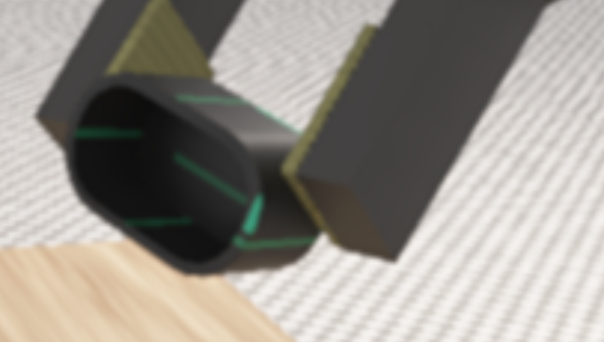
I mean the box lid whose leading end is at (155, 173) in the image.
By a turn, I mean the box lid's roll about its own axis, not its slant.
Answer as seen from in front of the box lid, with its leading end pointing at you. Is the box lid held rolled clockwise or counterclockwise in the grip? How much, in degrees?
Clockwise, 17°

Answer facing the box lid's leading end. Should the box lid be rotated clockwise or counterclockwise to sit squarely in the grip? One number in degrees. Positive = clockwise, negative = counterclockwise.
-17
